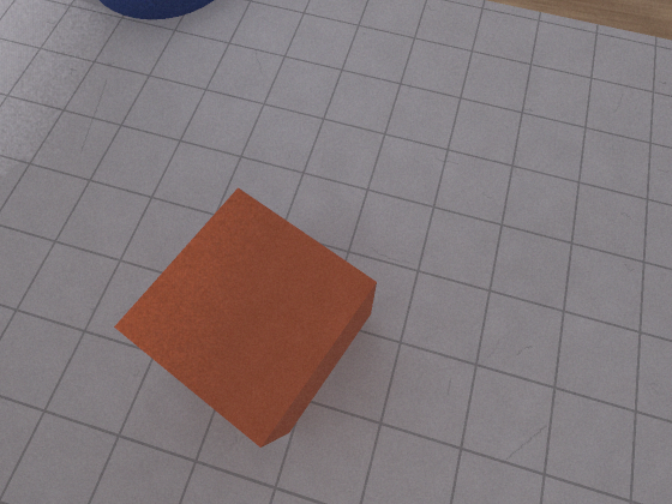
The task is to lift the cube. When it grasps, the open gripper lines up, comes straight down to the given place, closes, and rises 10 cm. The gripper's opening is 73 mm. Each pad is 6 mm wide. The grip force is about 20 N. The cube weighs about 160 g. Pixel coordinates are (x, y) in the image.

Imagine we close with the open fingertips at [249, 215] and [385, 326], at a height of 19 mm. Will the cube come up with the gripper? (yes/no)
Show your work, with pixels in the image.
Way in: clear.
The fingers overlap it by 38 mm from their tips.
Width at the pads: 56 mm
Once gripped, the pads press on it head-on.
Weight: about 160 g
Center of mass: [265, 319], 28 mm horizontally from the middle of where it's gripped
The pads can hold that.
Answer: yes
